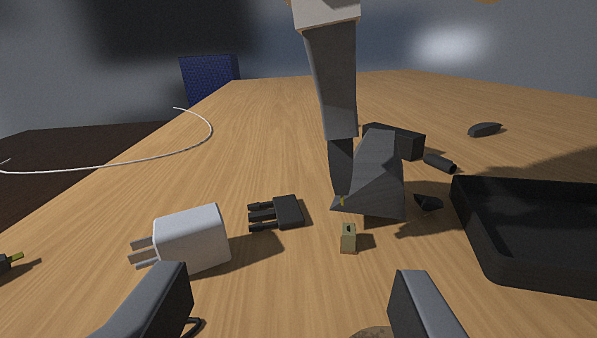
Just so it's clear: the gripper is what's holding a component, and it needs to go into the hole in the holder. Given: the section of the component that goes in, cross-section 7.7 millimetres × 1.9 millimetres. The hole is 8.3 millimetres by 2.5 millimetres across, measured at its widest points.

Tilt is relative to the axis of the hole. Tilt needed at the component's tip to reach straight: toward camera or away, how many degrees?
Away, 4°
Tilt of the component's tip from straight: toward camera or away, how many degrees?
Toward, 4°
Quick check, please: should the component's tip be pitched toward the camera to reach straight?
No
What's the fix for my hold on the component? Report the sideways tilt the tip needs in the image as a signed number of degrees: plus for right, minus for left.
-2°
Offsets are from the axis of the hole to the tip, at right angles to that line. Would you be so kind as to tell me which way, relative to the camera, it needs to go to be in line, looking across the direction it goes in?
Away from the camera
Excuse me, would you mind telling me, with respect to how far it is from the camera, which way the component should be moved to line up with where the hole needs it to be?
Farther from the camera
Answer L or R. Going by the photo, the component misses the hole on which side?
L
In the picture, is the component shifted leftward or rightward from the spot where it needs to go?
It's shifted leftward.
